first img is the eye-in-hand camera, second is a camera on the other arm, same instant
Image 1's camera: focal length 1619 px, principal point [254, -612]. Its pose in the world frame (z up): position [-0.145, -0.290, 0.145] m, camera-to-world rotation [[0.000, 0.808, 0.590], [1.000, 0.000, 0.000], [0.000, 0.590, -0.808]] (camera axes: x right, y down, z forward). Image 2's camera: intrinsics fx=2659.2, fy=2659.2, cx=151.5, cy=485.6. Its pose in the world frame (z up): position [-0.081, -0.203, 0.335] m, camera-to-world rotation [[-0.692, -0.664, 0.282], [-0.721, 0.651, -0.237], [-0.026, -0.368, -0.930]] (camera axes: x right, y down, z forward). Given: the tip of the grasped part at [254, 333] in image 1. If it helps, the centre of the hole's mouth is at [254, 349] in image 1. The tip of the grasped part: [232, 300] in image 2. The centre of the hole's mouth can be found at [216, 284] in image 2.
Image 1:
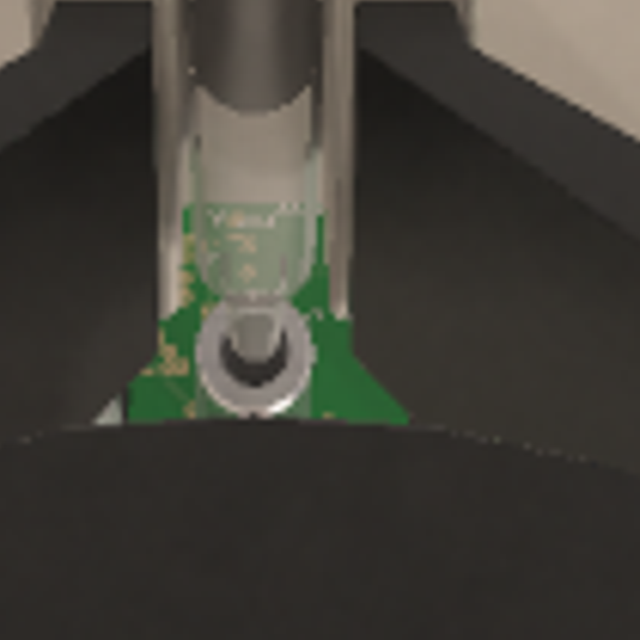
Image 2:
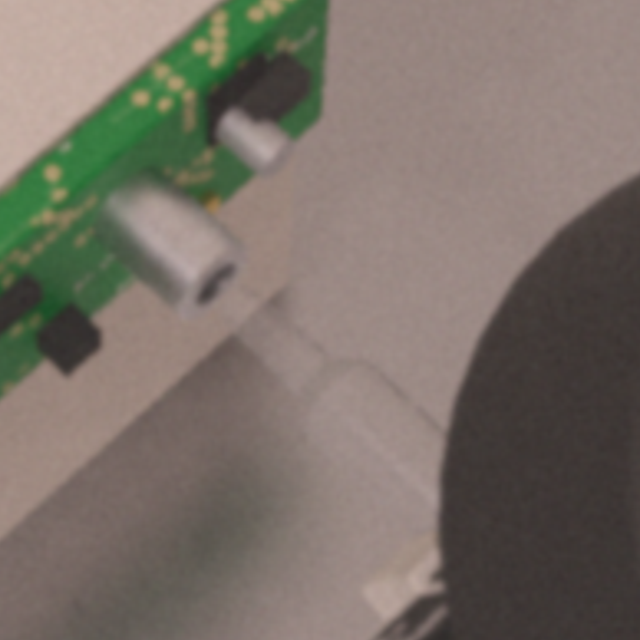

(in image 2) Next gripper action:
It's lined up and straight, so push it straight in.
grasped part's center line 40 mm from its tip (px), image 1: [254, 79]
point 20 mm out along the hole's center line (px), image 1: [254, 236]
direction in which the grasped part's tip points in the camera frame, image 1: [0.00, 0.81, 0.59]
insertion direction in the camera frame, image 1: [0.00, 0.81, 0.59]
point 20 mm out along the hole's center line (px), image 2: [349, 407]
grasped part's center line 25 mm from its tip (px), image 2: [400, 455]
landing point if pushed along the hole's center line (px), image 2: [216, 285]
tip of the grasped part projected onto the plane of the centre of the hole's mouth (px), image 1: [254, 346]
